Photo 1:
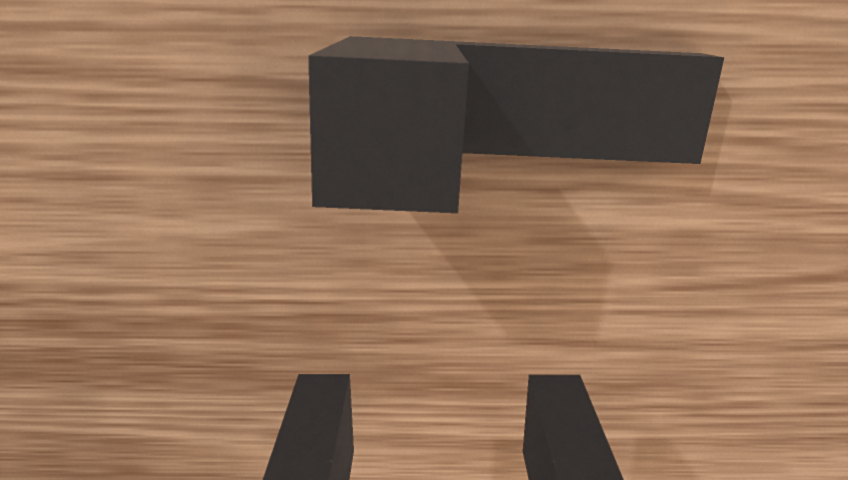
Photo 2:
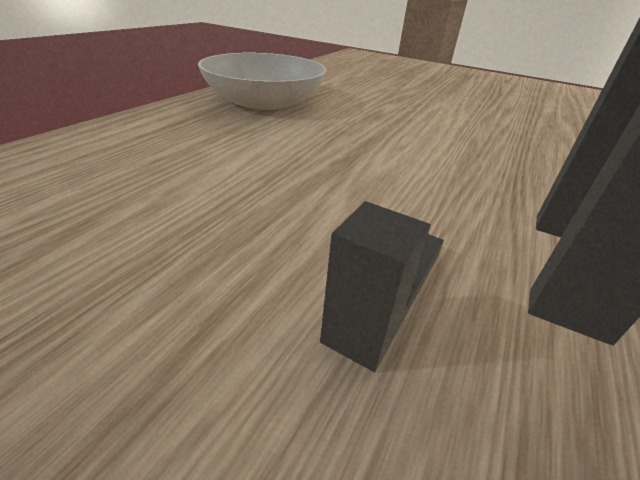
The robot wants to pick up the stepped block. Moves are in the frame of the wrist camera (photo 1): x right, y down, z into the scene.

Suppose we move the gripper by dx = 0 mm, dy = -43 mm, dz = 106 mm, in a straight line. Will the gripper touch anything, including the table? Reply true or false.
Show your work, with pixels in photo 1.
Path of the gripper's tip: [438, 410] to [432, 230]
Height above the table: 66 mm to -48 mm
After 67 mm, a finger hits the table at [498, 255].
Answer: true
